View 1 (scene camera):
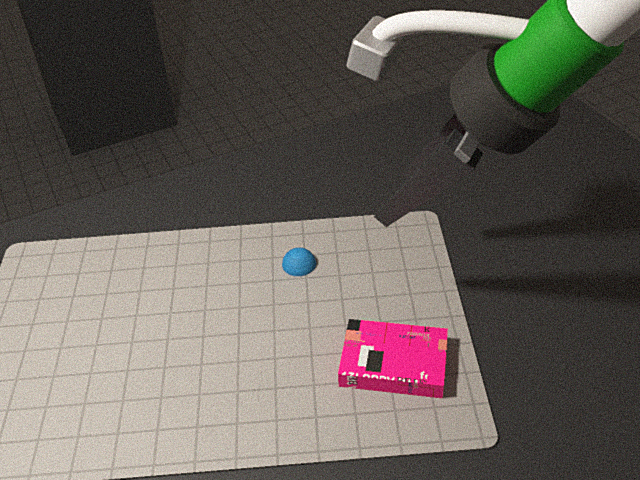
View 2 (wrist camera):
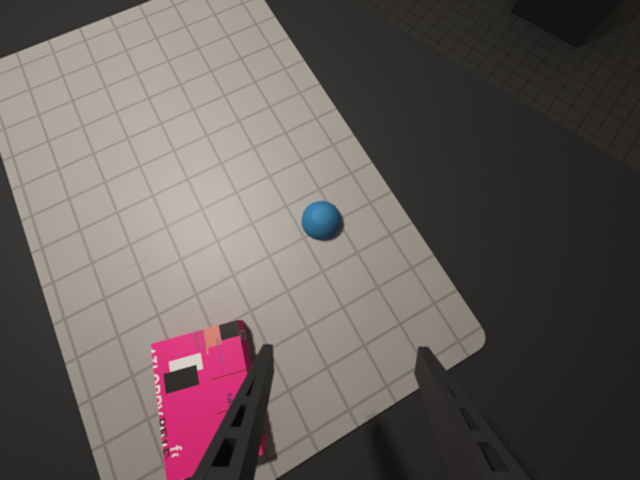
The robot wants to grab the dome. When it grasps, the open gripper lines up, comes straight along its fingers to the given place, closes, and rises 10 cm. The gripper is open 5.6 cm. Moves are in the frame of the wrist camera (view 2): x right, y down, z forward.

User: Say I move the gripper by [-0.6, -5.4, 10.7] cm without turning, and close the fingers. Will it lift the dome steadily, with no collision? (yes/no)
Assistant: no

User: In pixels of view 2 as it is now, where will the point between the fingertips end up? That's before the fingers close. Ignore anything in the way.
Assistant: [324, 230]

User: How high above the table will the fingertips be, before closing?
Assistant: 1.1 cm

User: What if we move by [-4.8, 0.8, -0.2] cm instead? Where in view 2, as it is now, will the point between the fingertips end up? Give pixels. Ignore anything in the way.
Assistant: [220, 382]

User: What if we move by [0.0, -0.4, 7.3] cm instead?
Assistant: [335, 306]

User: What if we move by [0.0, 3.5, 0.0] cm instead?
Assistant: [344, 448]

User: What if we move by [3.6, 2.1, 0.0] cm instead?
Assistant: [437, 412]

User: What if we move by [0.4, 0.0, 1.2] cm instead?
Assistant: [351, 348]

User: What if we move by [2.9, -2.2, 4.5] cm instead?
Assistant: [390, 285]
